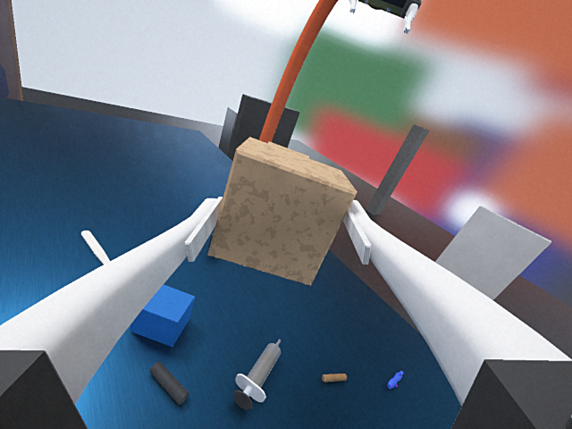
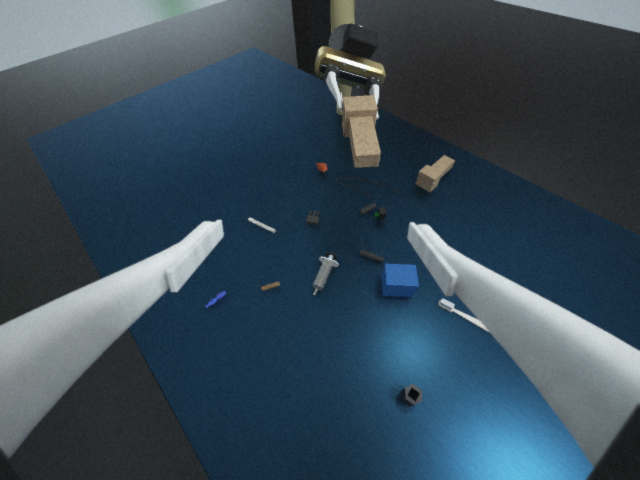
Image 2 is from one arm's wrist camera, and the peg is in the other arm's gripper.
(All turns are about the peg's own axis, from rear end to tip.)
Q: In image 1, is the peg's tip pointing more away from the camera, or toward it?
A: Away
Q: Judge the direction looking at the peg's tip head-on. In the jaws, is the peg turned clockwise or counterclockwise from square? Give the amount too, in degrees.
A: Counterclockwise, 19°
